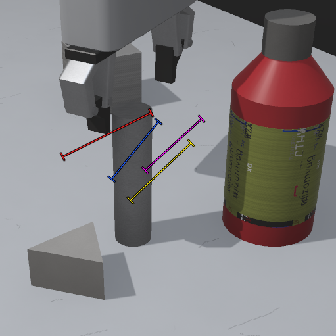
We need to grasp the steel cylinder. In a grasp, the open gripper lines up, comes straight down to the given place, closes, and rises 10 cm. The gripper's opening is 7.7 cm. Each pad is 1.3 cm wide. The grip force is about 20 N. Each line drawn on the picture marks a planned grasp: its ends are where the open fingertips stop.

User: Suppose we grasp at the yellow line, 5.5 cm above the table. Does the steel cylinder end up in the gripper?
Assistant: No
